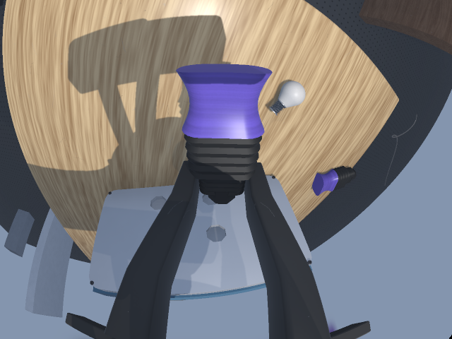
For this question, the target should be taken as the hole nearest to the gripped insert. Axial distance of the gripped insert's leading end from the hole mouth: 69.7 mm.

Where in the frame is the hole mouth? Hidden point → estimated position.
(216, 233)
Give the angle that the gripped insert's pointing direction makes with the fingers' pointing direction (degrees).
90 deg
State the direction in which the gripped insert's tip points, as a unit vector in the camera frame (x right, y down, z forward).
[-0.01, 0.76, 0.65]
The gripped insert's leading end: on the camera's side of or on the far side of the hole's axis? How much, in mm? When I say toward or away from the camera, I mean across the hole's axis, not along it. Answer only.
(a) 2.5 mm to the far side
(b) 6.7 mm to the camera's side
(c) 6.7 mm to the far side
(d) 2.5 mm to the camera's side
d
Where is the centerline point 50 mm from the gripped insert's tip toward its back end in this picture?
(223, 131)
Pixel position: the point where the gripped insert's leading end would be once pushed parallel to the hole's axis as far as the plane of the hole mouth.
(220, 235)
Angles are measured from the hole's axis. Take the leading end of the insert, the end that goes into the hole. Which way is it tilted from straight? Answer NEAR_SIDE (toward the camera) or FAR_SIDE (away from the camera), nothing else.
NEAR_SIDE
